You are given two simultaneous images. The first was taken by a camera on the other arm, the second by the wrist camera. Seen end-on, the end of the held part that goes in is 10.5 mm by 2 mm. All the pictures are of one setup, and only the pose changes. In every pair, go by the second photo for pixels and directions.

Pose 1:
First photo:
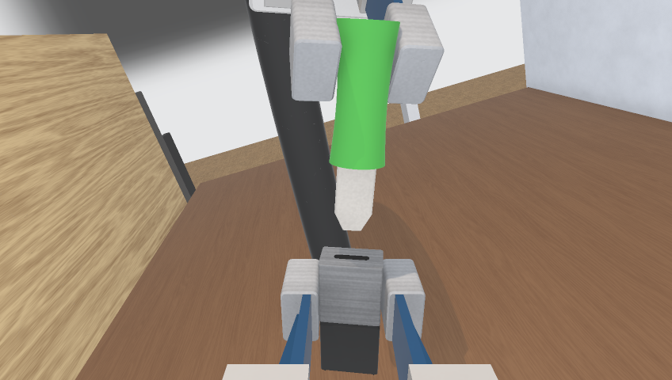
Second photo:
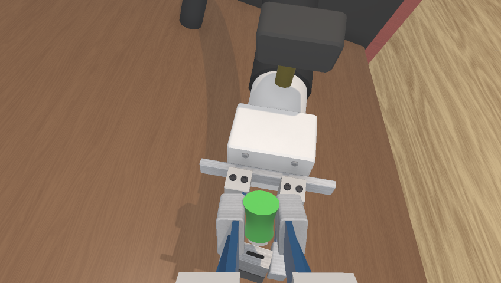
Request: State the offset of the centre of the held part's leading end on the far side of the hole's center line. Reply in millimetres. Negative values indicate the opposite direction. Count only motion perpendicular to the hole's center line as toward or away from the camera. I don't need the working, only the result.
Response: 2.5
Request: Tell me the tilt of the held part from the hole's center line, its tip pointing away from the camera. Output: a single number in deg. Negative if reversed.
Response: 1
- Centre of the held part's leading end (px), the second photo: (257, 244)
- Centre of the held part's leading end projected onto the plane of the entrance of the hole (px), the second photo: (256, 250)

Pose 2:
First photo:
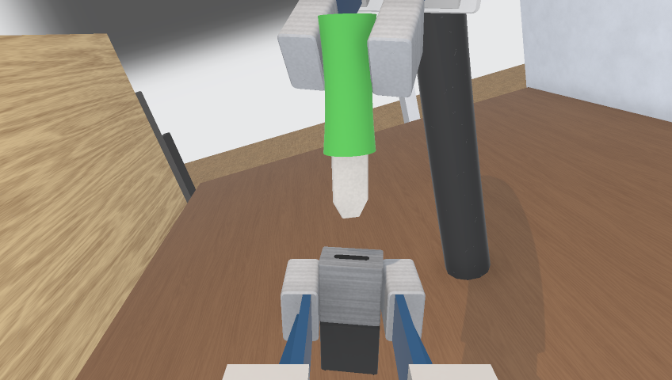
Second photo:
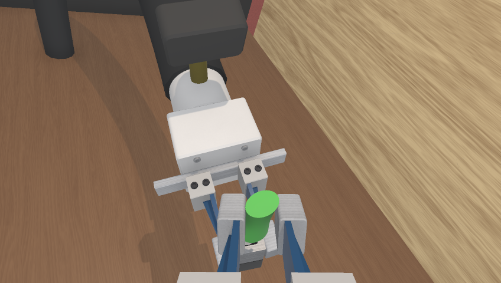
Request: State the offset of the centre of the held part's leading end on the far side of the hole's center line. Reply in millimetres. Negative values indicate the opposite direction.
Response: -2.9
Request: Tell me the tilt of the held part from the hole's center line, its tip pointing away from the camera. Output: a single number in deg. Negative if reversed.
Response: 2
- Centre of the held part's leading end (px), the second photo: (251, 242)
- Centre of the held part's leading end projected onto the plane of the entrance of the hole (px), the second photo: (250, 248)

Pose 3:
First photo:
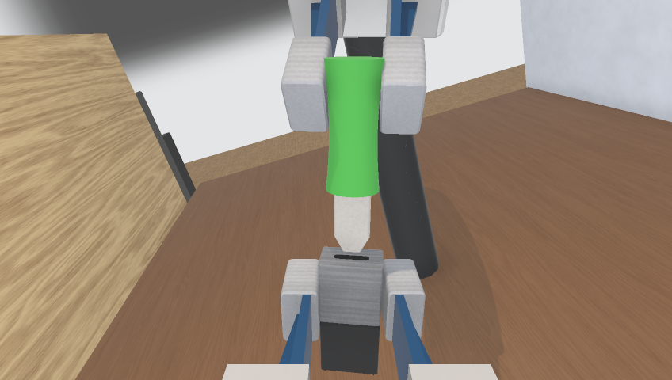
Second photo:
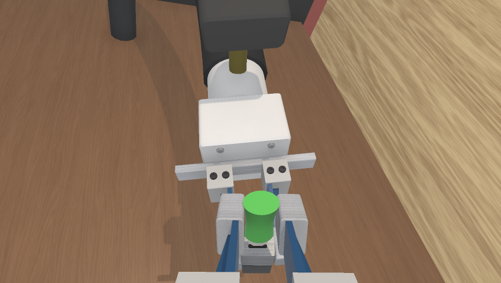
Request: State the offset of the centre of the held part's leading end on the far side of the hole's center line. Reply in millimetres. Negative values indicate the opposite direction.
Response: 0.0
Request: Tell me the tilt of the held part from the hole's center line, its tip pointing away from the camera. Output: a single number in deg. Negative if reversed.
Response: 0
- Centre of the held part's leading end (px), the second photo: (257, 244)
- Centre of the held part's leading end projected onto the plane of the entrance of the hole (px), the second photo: (257, 246)
